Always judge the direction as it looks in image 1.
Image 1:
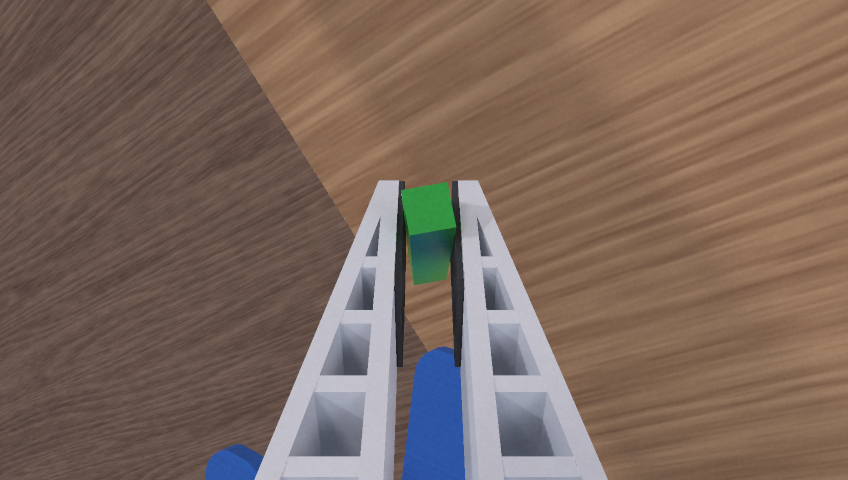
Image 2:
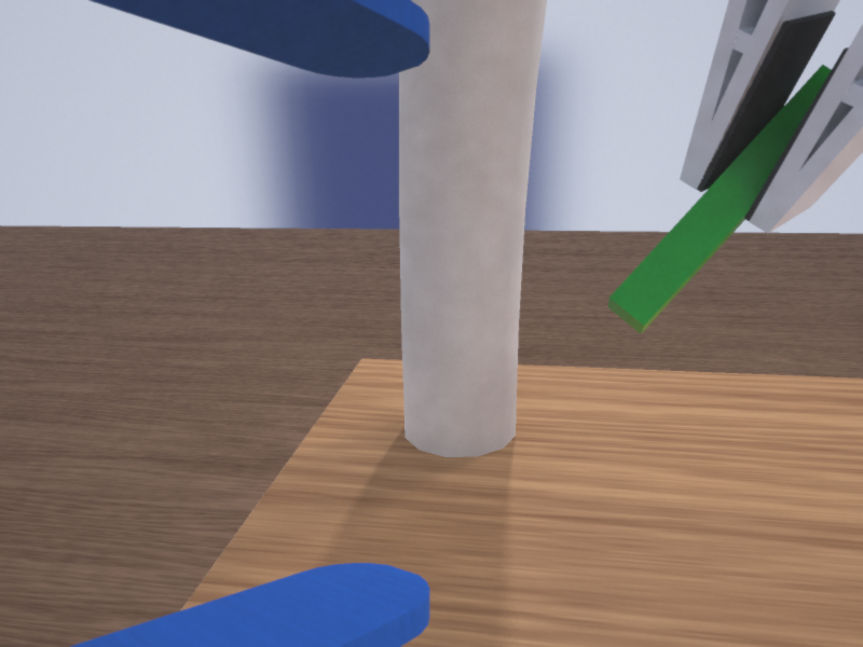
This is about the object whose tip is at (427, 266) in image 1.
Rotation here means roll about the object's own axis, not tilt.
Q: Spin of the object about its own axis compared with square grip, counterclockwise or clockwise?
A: counterclockwise
